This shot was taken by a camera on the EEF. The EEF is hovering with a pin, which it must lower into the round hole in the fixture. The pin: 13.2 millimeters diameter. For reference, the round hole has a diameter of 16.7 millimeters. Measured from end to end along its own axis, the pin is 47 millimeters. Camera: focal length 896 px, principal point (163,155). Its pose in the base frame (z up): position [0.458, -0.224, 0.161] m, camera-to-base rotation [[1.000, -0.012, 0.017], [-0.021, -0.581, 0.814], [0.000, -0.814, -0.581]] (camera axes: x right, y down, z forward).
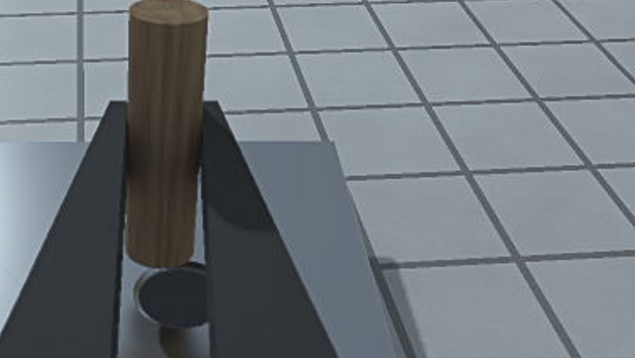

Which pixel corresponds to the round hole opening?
(181,292)

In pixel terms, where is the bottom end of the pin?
(159,248)

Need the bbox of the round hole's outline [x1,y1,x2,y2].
[138, 263, 224, 324]

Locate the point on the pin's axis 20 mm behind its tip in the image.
(163,156)

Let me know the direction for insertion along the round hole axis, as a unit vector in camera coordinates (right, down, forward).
[0.00, 0.81, 0.58]

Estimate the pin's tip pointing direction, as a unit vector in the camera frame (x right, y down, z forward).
[-0.03, 0.88, 0.48]

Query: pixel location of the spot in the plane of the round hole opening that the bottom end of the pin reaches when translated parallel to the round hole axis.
(159,285)

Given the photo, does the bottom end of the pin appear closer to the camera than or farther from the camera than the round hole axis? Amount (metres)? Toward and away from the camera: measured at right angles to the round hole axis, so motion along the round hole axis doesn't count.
0.0021 m farther

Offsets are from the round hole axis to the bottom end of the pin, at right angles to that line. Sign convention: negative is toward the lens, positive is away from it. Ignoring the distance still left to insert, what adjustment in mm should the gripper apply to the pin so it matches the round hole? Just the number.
-2.1

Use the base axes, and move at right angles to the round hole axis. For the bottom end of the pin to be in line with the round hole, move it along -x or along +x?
+x

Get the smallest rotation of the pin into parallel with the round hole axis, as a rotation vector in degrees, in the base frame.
[7, -2, 0]

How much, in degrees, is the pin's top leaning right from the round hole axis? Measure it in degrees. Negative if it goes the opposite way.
2

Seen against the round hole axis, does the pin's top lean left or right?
Right

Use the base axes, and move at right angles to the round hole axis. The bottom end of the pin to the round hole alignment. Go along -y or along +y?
-y

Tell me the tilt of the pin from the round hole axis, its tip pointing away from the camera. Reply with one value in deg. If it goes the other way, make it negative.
-7

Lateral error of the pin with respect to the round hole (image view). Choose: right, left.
Left

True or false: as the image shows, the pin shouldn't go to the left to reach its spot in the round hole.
True

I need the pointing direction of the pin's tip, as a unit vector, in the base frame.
[-0.04, -0.12, -0.99]

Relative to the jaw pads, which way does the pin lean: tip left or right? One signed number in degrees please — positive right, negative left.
-2
